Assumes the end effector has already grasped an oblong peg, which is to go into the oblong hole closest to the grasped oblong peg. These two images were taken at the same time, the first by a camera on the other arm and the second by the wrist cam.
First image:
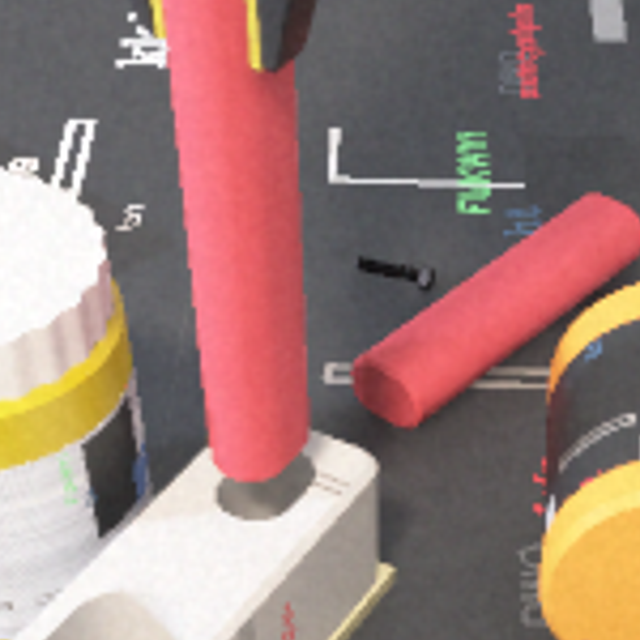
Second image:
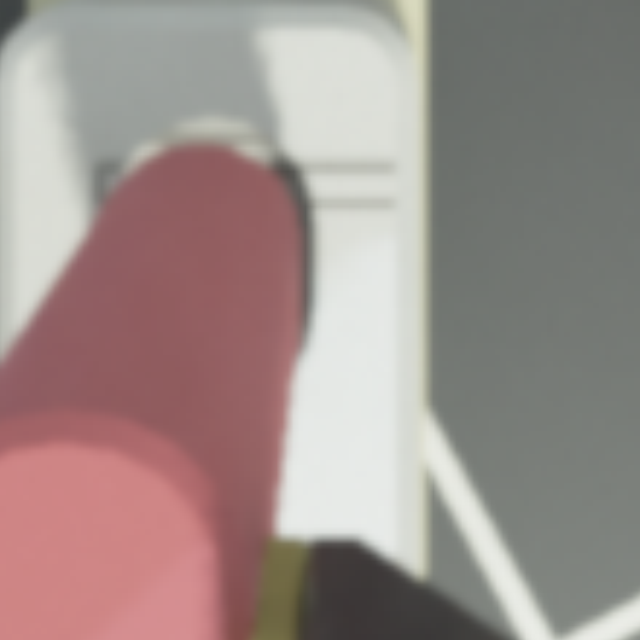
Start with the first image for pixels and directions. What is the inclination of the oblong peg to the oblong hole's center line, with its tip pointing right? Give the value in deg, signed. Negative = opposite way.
0
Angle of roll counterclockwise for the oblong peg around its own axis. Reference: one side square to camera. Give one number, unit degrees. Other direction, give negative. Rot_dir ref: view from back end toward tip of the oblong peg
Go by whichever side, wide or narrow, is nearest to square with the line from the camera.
-35
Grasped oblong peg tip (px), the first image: (261, 449)
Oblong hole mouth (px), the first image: (265, 483)
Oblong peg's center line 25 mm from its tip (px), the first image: (253, 344)
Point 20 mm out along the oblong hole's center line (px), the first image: (259, 403)
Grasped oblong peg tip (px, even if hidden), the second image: (200, 285)
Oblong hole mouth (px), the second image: (212, 266)
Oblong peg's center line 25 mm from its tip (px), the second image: (180, 345)
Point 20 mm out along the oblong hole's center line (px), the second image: (197, 309)
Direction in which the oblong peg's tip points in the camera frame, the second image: [0.00, 0.00, 1.00]
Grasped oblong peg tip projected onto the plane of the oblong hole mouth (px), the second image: (207, 267)
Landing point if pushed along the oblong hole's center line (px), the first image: (263, 482)
